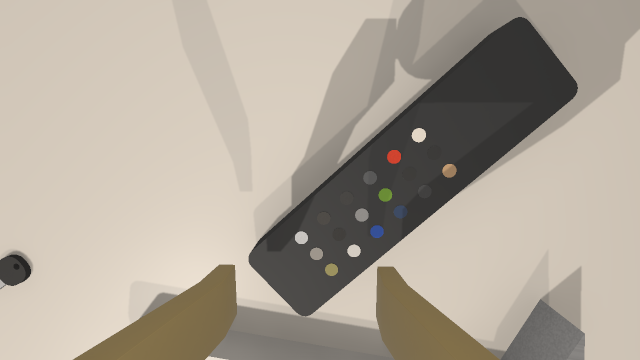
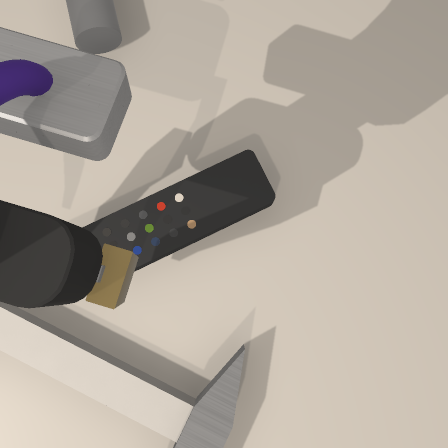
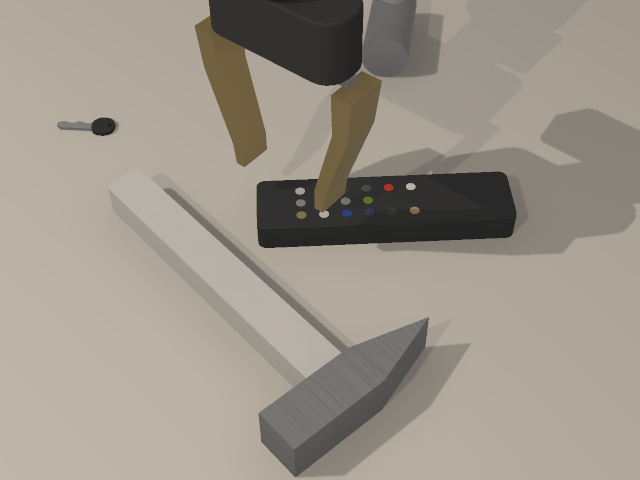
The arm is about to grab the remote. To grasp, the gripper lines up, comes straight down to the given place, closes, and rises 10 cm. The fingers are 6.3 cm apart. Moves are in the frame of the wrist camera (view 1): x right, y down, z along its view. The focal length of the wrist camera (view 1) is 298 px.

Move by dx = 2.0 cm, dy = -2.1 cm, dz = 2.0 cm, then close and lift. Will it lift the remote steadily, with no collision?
No.
